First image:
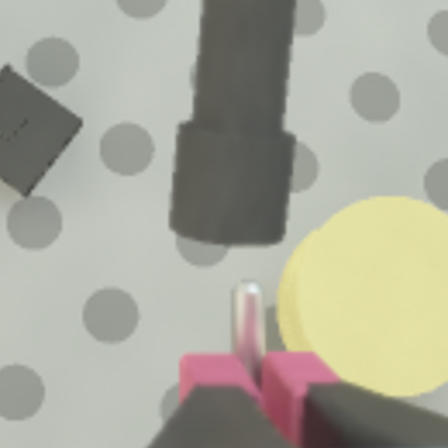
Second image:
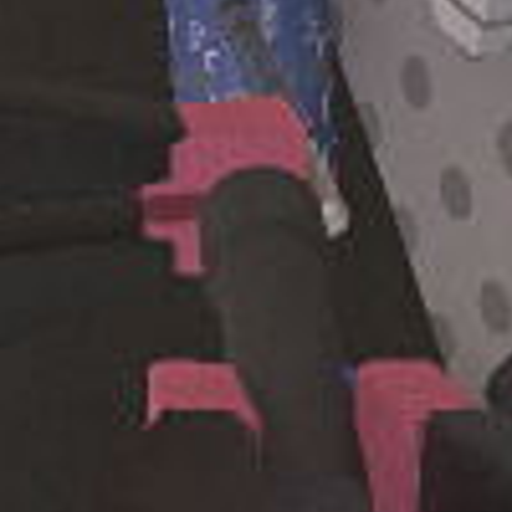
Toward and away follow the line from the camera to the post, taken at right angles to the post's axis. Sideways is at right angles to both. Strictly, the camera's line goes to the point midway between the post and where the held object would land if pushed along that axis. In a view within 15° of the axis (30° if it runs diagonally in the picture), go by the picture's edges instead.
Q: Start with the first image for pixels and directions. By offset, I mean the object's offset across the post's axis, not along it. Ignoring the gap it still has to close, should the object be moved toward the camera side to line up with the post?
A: No
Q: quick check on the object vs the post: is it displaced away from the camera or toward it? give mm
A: toward the camera, 12.2 mm
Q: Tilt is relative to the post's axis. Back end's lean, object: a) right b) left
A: a
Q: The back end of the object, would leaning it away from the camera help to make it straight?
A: Yes
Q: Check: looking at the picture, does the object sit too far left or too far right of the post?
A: Too far left
